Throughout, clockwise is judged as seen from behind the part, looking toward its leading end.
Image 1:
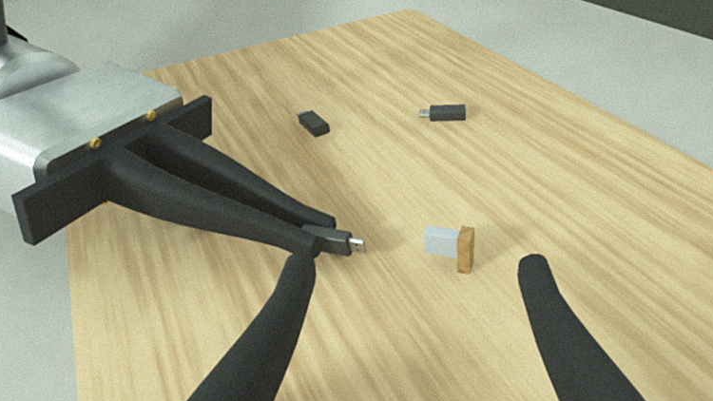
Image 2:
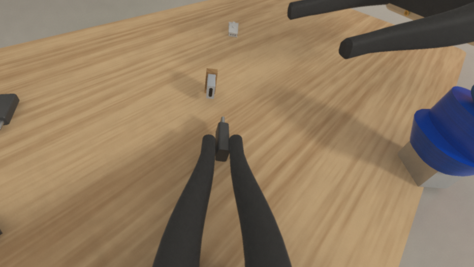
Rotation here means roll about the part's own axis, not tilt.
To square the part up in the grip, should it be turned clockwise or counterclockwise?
Counterclockwise

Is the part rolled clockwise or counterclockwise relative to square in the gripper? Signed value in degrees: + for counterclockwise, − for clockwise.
-12.7
